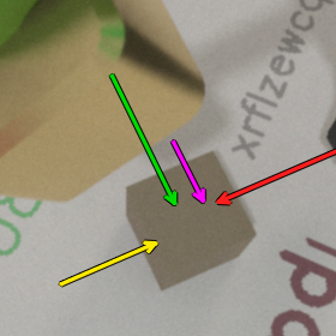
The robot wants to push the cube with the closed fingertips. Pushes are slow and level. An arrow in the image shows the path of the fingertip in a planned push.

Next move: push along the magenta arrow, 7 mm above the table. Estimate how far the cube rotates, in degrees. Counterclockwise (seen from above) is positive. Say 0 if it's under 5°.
-16
